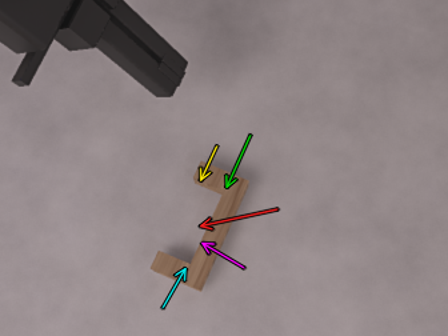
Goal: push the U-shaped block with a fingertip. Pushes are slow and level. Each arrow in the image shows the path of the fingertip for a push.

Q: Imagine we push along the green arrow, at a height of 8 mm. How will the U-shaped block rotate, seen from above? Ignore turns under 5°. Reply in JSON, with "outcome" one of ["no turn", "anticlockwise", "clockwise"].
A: {"outcome": "no turn"}
